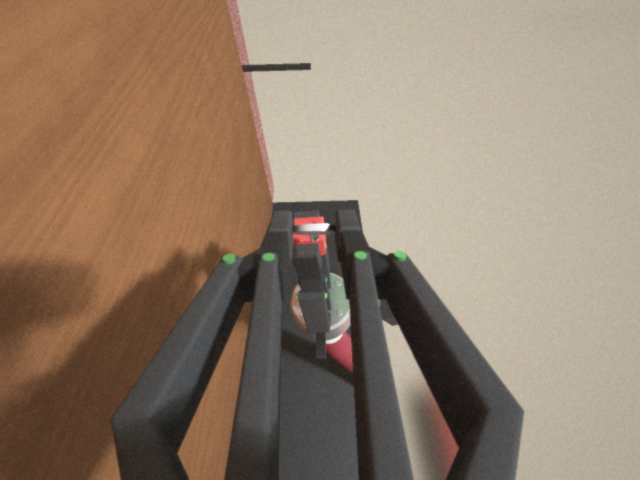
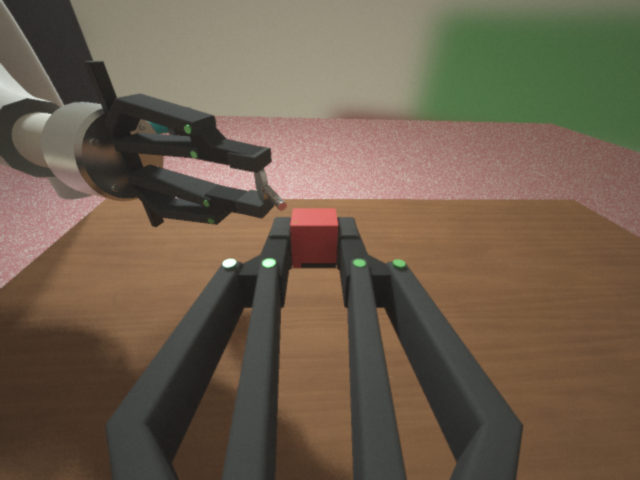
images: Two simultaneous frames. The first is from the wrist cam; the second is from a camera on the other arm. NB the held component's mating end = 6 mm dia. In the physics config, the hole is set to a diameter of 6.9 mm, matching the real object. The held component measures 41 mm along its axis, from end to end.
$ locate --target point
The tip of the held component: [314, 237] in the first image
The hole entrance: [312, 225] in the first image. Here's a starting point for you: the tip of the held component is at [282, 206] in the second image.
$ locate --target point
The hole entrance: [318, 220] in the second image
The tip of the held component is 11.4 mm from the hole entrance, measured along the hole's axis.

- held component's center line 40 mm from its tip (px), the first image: [314, 227]
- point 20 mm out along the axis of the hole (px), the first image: [308, 206]
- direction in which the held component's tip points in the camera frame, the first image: [0.00, 0.13, 0.99]
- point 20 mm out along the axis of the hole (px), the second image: [317, 204]
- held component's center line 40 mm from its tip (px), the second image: [257, 179]
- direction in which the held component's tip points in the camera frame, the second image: [0.50, 0.53, -0.68]
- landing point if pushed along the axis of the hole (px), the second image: [280, 215]
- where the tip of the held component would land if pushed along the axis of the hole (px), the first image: [316, 247]

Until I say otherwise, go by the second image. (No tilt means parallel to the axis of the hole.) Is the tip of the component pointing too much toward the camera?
No

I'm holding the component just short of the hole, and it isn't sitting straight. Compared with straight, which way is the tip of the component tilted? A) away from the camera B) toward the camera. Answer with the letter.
A

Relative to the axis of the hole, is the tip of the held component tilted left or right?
right

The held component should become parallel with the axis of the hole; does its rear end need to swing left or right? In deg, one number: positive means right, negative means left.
31

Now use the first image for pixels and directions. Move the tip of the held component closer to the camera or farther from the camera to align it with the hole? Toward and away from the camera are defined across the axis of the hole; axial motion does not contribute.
farther
